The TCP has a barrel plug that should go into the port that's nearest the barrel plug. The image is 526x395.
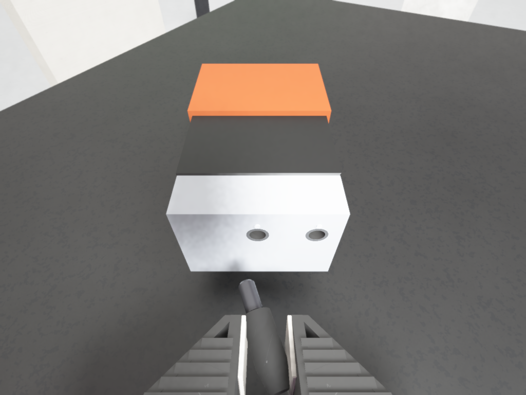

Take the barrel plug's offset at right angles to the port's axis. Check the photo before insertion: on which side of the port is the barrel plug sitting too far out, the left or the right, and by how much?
The left, 3.8 mm
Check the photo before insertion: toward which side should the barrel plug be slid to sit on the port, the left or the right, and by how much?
The right, 3.8 mm
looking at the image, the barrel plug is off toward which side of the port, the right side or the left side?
the left side
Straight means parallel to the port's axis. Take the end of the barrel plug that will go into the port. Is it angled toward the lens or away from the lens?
Away from the lens
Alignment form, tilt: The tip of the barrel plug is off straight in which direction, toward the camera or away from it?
The tip is off straight by 2° away from the camera.
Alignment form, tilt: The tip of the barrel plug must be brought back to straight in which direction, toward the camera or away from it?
The tip must be brought back 2° toward the camera.
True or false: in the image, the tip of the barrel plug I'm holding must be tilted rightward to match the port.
True
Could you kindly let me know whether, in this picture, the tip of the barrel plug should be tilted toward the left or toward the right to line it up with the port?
The tip should be tilted toward the right.
